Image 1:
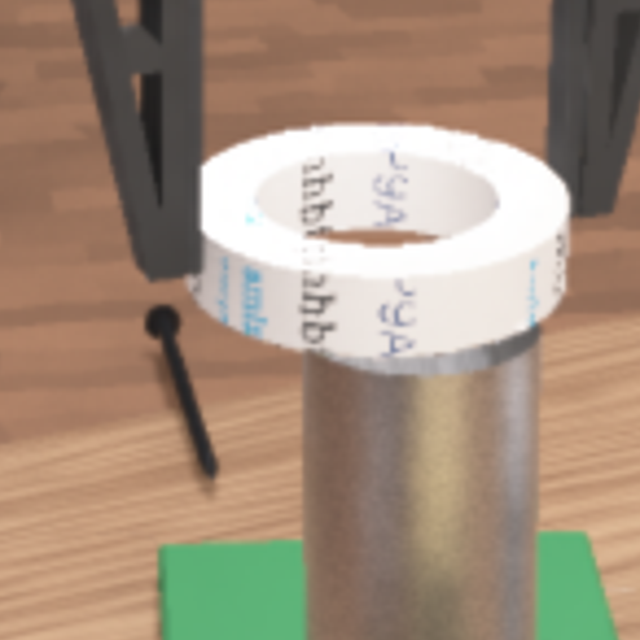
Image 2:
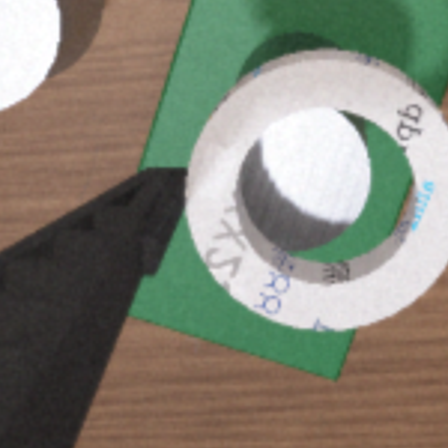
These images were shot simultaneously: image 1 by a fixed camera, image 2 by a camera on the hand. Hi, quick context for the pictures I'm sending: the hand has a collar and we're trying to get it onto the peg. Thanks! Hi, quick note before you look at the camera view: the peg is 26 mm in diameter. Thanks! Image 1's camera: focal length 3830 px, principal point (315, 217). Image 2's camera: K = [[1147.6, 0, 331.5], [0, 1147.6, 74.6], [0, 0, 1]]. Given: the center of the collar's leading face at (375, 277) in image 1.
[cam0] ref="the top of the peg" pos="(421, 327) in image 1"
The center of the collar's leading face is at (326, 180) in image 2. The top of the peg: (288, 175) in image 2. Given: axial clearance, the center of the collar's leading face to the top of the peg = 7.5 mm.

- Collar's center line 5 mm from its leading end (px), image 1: (376, 235)

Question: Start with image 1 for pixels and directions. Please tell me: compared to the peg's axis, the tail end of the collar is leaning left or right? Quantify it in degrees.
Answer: Right, 0.8 degrees
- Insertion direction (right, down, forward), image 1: [0.01, 0.93, 0.36]

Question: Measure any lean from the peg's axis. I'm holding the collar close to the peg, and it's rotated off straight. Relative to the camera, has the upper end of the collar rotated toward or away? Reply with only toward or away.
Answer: toward

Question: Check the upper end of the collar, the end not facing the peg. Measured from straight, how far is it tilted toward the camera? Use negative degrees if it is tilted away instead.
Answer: 2.2°
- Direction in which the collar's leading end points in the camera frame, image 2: [0.00, -0.18, 0.98]
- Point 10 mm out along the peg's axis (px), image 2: (285, 196)
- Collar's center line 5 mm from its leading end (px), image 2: (326, 189)
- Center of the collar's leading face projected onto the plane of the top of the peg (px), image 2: (326, 165)
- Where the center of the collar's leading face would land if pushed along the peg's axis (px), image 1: (375, 342)
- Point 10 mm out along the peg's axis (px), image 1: (421, 242)

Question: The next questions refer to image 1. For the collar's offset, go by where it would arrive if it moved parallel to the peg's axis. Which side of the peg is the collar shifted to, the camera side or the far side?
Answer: The camera side, 4.0 mm.

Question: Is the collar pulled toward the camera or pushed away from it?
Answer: pulled

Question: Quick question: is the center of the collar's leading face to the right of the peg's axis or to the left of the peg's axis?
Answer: Left

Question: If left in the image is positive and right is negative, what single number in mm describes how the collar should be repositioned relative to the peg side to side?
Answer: -4.9 mm

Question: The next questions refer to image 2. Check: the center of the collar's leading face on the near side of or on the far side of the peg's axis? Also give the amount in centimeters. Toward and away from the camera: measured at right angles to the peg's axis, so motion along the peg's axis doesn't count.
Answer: Near side, 0.22 cm
